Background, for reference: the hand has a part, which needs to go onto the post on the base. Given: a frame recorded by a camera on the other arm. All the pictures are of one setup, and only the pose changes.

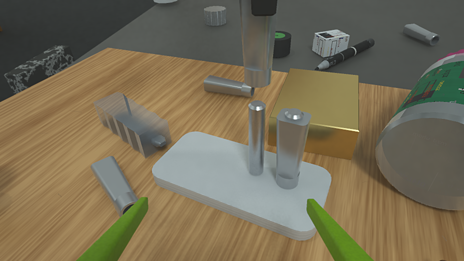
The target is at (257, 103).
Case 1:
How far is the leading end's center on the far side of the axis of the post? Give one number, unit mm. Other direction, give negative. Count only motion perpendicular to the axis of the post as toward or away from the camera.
0.0

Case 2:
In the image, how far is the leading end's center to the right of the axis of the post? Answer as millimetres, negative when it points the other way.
0.0

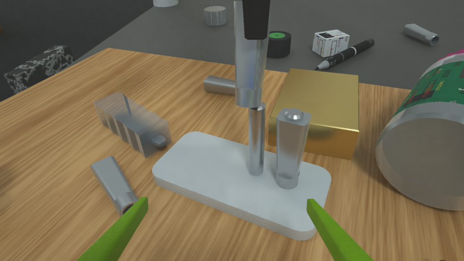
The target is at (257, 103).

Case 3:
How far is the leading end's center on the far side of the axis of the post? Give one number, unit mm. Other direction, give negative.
-5.7

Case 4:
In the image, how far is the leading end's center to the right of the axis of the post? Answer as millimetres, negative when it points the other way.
-4.5

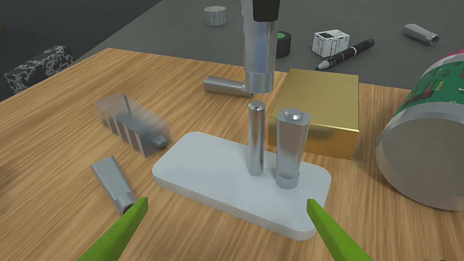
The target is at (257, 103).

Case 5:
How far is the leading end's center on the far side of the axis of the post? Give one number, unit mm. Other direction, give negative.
-10.2

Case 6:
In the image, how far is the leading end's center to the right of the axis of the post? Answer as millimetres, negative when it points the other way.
0.8

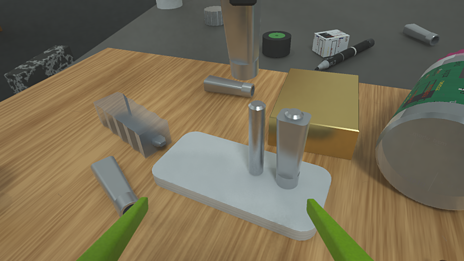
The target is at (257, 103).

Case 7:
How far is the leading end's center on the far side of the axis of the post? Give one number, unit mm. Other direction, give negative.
-2.1

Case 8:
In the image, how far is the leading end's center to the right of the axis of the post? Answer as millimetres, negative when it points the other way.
-6.0

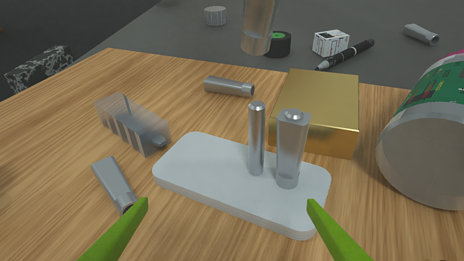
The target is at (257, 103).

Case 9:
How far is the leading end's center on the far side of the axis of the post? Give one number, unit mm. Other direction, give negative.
0.4

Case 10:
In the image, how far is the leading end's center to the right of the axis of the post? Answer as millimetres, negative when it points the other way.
-1.4

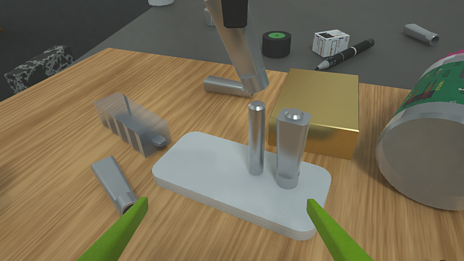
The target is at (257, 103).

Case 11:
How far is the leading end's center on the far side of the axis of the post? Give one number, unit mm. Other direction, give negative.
1.8

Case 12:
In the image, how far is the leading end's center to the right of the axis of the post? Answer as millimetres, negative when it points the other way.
-0.4

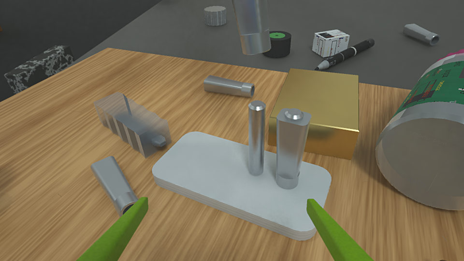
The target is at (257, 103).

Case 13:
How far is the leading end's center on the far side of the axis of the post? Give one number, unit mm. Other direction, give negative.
1.3

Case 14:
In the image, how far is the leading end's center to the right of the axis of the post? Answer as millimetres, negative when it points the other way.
-0.5

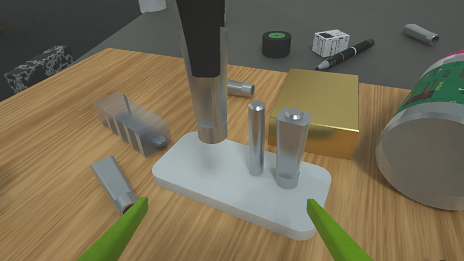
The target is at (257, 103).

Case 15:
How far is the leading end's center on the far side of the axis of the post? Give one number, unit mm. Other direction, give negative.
-25.0

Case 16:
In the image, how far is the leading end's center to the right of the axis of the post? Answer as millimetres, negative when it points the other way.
-21.0
